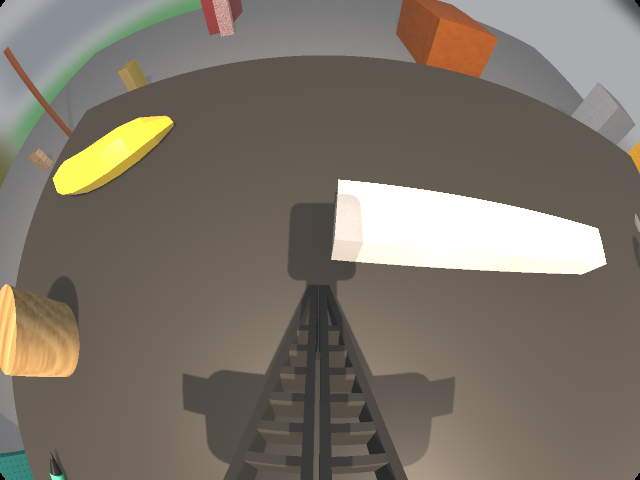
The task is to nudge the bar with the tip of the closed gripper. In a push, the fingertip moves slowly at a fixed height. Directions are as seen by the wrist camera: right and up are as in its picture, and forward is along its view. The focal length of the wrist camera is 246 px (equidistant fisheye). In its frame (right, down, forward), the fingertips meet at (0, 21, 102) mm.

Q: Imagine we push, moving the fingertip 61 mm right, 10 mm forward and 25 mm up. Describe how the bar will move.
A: It slides, and turns clockwise by about 10° (seen from above).

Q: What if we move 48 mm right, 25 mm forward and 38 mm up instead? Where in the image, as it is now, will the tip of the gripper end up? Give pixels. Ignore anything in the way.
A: (407, 207)

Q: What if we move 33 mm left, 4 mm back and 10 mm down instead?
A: (241, 310)

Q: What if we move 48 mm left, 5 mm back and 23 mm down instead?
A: (211, 336)

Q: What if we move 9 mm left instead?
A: (298, 288)

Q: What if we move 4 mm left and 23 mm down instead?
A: (309, 338)

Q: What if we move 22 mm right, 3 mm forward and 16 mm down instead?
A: (369, 321)
